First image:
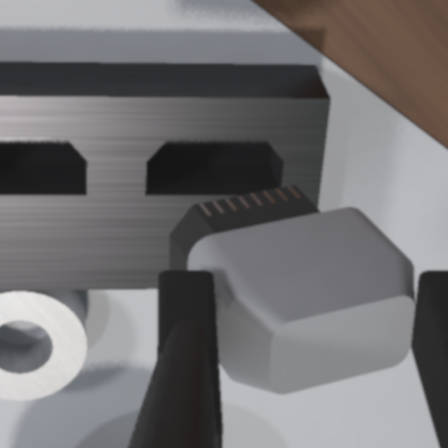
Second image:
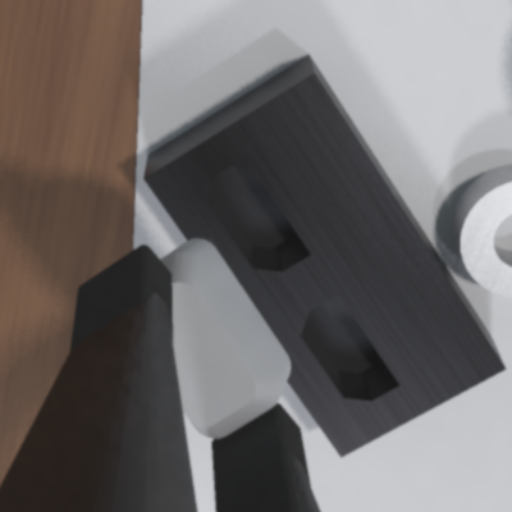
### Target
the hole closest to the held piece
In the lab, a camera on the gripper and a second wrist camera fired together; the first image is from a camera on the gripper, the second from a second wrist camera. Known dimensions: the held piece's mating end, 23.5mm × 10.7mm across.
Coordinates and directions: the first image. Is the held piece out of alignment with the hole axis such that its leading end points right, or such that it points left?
Left
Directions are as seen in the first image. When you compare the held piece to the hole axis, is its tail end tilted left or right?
Right
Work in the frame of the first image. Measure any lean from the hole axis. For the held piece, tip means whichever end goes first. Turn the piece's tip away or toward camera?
away
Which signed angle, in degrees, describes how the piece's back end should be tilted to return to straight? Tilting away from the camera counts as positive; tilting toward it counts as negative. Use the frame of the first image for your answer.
-5°
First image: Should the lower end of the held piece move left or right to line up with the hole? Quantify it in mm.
Left, 2.0 mm
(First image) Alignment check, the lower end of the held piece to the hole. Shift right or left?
Left
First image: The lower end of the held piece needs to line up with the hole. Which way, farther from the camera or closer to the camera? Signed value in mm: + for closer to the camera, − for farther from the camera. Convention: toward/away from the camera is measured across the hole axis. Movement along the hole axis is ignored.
-6.9
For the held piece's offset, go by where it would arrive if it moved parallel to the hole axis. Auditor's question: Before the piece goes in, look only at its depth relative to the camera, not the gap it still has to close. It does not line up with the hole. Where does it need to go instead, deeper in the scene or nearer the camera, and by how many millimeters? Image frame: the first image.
Deeper in the scene, 6.9 mm
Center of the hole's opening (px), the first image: (215, 167)
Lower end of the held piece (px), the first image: (242, 224)
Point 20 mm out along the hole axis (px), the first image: (229, 226)
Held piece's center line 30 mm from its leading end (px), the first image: (337, 339)
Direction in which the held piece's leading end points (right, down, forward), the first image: [-0.36, -0.46, 0.81]
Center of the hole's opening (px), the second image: (254, 221)
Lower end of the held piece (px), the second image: (223, 310)
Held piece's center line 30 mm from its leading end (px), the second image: (192, 352)
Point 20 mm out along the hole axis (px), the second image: (257, 262)
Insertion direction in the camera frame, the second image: [0.05, -0.33, 0.94]
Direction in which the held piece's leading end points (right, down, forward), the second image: [0.20, -0.09, 0.98]
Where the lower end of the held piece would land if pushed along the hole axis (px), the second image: (223, 240)
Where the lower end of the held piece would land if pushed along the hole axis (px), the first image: (217, 130)
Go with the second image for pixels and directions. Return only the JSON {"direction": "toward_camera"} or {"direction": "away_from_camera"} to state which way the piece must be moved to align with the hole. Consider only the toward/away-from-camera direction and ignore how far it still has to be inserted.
{"direction": "toward_camera"}
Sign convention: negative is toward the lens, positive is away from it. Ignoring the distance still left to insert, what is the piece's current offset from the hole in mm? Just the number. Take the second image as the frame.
3.7
